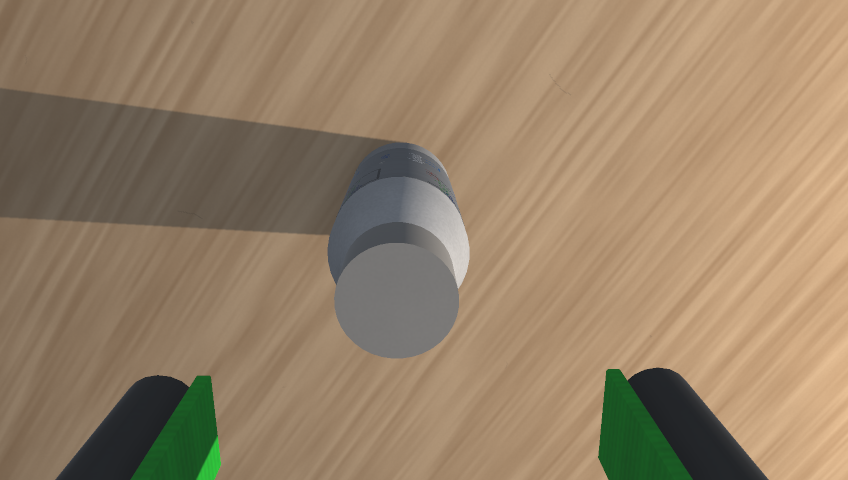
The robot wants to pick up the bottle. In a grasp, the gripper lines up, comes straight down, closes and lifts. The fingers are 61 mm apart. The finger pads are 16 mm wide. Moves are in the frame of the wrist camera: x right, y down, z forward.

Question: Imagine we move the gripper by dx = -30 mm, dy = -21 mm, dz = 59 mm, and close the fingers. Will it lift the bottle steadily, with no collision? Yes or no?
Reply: No

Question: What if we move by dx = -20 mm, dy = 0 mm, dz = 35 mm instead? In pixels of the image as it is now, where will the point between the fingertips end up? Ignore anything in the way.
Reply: [319, 370]

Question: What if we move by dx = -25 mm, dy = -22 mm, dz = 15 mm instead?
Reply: [277, 275]

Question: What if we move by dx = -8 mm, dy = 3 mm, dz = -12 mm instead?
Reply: [354, 463]

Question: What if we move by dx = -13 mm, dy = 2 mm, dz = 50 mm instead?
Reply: [362, 368]

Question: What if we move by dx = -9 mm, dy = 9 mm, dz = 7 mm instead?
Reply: [359, 457]

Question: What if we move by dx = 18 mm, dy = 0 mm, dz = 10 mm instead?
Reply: [515, 401]

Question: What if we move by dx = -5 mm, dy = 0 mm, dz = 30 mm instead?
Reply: [390, 374]
